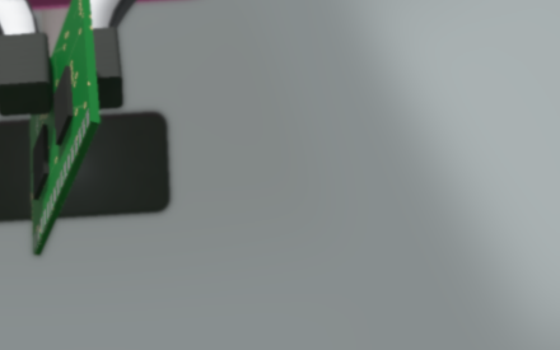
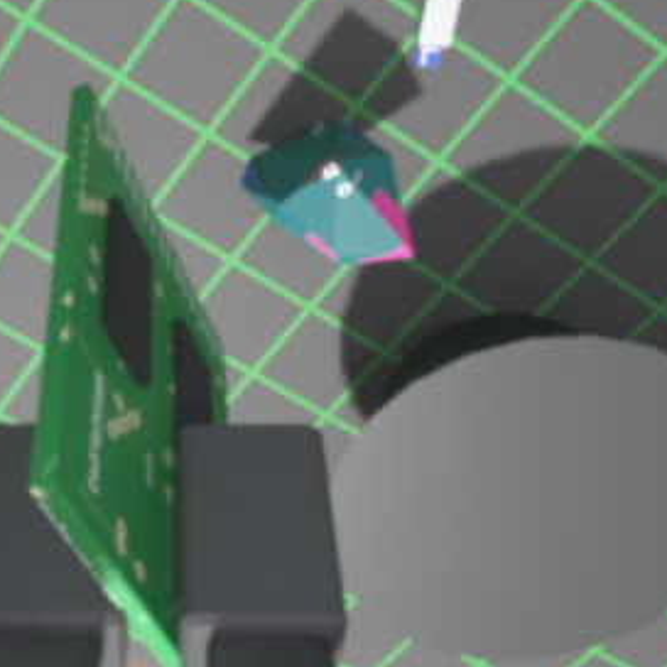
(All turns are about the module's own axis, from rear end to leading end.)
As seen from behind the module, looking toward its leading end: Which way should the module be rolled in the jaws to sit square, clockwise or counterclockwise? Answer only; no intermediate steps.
clockwise
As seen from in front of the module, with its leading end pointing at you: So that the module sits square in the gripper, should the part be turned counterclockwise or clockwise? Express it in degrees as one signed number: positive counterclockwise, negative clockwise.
22
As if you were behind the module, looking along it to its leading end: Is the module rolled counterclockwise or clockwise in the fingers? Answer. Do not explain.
counterclockwise
